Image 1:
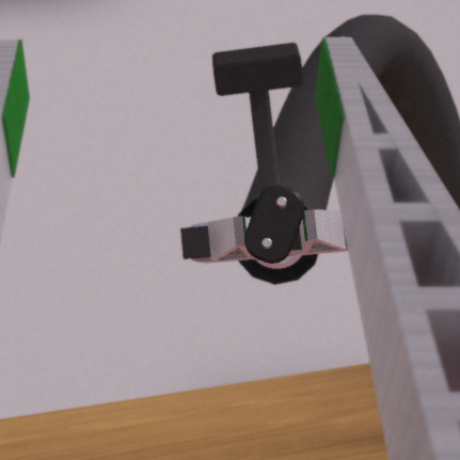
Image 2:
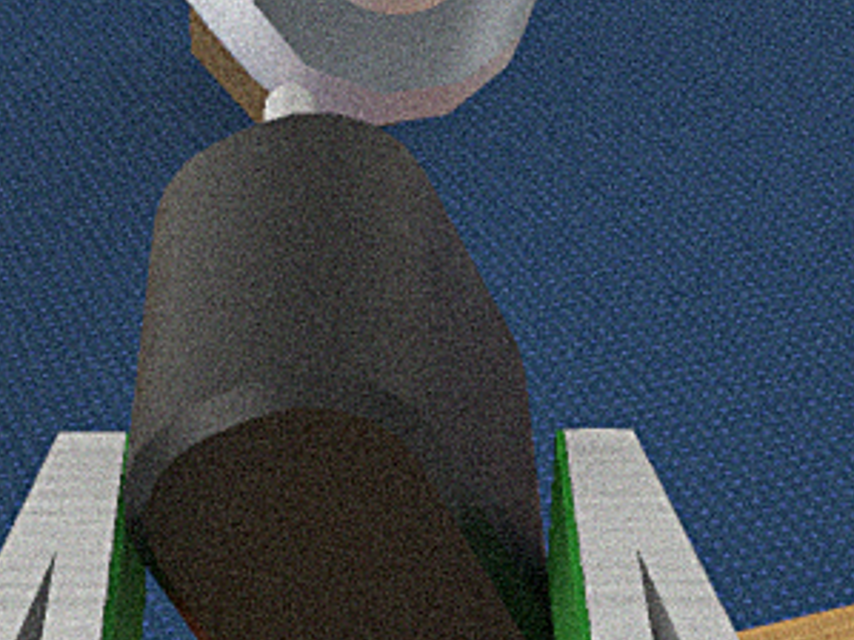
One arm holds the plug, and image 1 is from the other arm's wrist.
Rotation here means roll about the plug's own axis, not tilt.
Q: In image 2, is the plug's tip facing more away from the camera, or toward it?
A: away
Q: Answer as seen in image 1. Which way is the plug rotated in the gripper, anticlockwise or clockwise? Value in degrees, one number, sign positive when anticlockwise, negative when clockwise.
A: -26
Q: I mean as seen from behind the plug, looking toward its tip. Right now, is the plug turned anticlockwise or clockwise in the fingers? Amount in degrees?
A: 26° anticlockwise
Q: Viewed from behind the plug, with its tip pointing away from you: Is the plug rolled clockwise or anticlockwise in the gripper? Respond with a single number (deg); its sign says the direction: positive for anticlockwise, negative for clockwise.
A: 26
